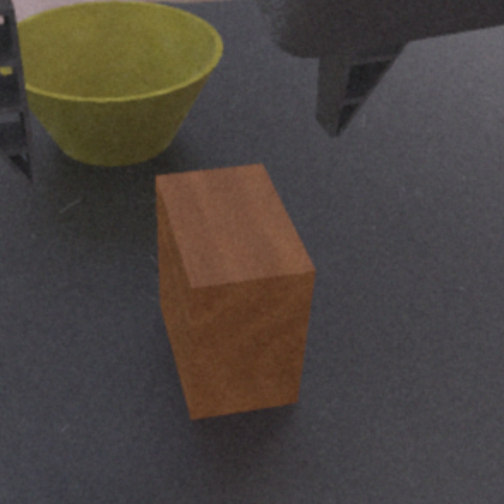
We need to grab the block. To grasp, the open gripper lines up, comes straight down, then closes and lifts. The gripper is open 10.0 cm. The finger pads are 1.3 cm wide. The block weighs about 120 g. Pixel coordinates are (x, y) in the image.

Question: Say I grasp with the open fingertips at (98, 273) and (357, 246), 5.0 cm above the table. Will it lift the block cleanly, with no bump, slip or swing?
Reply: Yes.
